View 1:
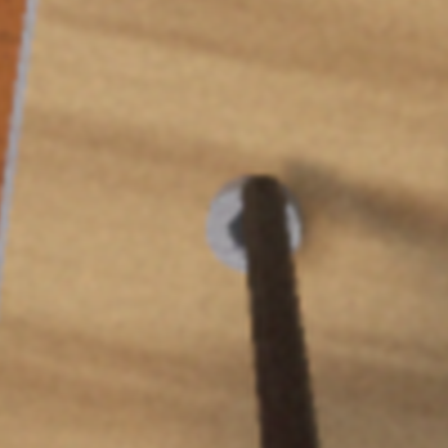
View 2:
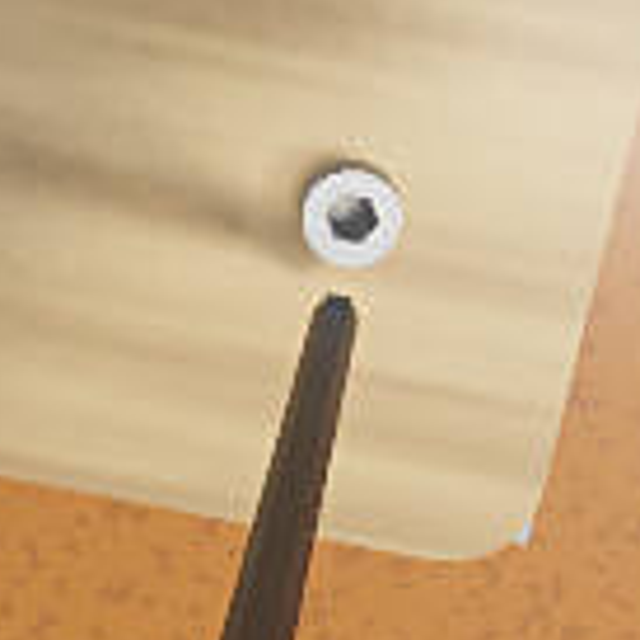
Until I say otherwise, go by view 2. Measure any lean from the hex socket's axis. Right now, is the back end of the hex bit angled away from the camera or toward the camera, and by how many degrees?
Toward the camera, 5 degrees
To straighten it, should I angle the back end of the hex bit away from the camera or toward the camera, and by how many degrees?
Away from the camera, 5 degrees
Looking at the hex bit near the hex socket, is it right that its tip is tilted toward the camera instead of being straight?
No
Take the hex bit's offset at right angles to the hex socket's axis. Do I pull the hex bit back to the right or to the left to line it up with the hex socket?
right
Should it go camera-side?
Yes.
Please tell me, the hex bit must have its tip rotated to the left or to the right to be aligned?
To the left.
